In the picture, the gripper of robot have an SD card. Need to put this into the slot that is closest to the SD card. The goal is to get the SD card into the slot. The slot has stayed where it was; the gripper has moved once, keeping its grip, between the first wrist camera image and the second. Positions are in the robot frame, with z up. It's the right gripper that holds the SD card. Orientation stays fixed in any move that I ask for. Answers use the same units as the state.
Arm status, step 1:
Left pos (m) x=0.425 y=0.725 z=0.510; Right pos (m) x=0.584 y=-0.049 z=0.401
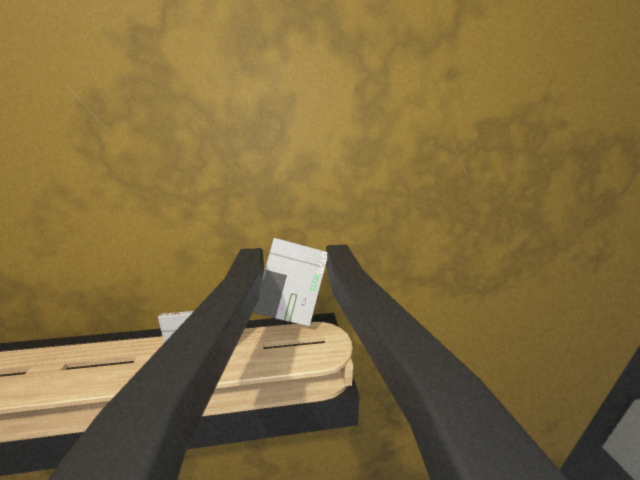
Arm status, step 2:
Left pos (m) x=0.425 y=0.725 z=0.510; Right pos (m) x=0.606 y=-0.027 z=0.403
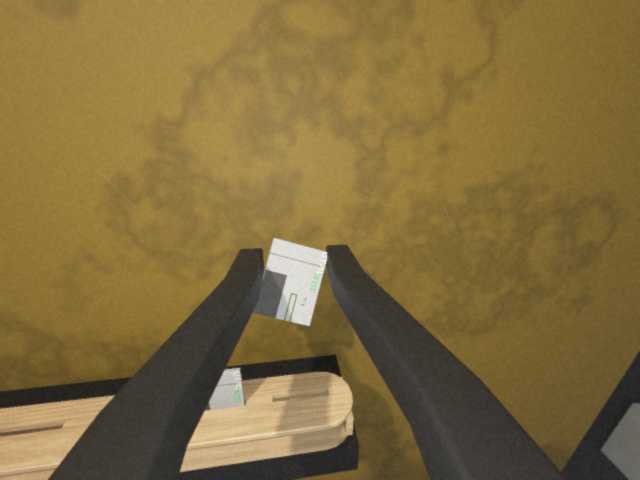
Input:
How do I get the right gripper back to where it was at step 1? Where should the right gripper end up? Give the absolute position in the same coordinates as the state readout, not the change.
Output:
x=0.584 y=-0.049 z=0.401
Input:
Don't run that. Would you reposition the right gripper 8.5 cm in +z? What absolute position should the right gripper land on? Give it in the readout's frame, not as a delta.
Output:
x=0.606 y=-0.027 z=0.488
